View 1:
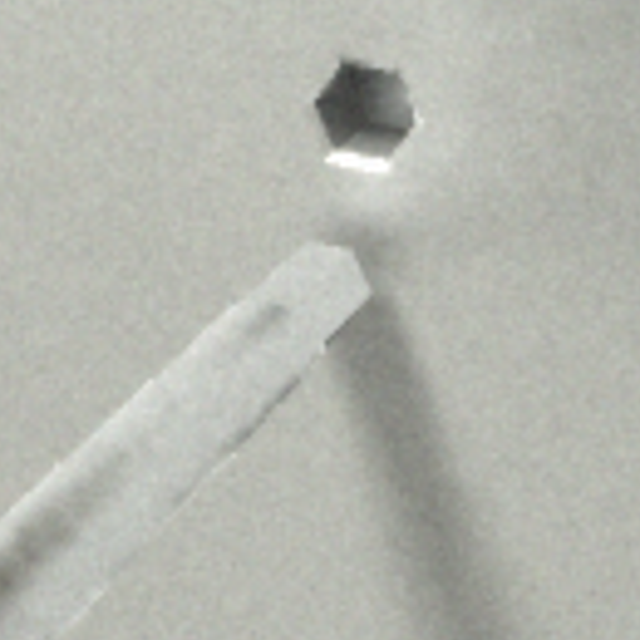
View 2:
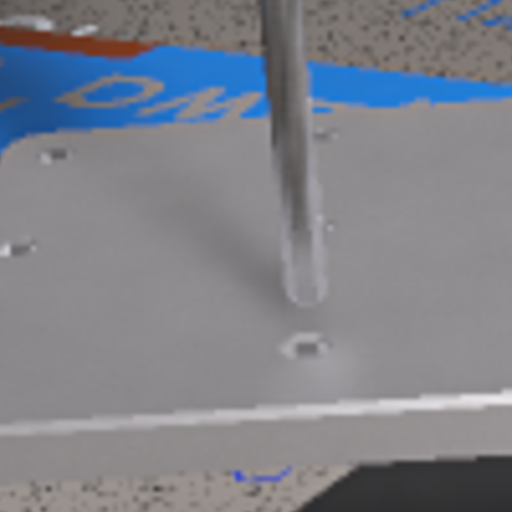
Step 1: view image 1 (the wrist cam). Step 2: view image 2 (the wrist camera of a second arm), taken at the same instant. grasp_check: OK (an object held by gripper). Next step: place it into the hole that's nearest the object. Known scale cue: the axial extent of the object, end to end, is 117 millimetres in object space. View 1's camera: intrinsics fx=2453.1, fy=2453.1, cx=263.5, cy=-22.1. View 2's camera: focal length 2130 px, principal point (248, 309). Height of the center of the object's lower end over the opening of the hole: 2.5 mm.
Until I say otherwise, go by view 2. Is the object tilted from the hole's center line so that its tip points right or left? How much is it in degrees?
0.0 deg
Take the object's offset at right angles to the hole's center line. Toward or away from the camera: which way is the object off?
Away from the camera
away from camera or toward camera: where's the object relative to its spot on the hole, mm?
away from camera, 8.9 mm
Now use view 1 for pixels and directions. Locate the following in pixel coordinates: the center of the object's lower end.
(328, 282)
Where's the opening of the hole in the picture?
(362, 114)
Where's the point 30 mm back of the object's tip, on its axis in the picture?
(96, 512)
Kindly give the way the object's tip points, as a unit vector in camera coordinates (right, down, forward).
[0.36, -0.22, 0.91]
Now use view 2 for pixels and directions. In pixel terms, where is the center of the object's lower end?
(307, 297)
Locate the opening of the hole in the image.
(304, 346)
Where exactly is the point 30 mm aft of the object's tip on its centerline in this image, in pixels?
(286, 63)
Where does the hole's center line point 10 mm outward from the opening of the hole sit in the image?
(297, 268)
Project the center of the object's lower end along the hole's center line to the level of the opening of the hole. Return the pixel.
(308, 316)
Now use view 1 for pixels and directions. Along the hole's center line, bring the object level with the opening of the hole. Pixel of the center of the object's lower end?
(343, 266)
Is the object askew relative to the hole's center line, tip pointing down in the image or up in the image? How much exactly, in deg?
Down, 0.5 deg
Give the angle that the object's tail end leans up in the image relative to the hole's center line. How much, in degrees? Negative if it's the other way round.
0.5
